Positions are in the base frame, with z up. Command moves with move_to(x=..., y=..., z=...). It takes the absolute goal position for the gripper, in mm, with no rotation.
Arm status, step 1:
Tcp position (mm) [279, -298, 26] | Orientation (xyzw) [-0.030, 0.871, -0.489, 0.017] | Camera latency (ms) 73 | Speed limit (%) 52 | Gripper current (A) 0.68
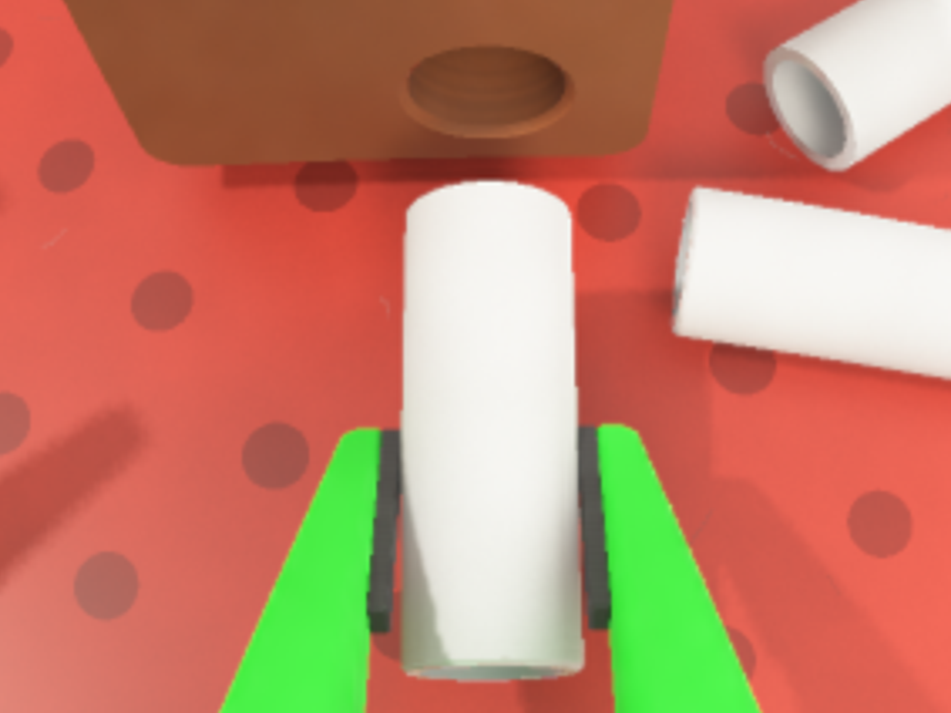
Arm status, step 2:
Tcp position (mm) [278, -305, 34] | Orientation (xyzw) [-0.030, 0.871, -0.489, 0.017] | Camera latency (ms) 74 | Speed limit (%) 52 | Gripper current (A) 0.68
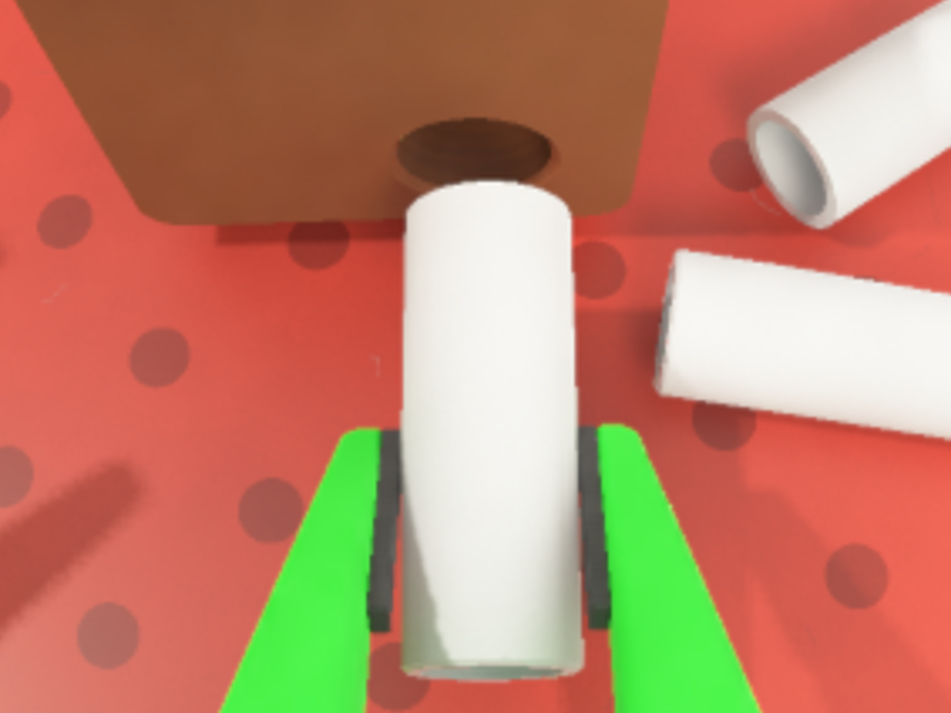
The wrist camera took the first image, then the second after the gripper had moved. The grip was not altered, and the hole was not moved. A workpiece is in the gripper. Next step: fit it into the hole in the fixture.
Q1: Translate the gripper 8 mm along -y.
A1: move_to(x=278, y=-313, z=34)

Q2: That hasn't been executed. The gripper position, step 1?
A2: [279, -298, 26]
